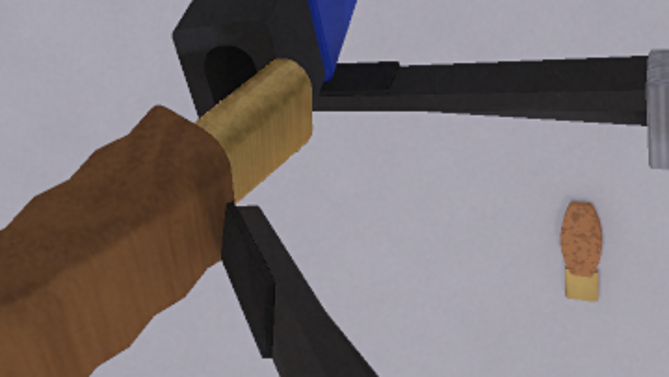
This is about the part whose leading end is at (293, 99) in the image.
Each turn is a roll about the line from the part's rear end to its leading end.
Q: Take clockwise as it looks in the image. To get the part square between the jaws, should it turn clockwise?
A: Yes
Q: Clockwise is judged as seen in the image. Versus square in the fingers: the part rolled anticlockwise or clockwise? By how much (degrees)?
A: 17° anticlockwise
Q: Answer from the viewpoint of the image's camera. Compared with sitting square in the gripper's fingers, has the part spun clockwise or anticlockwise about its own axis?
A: Anticlockwise
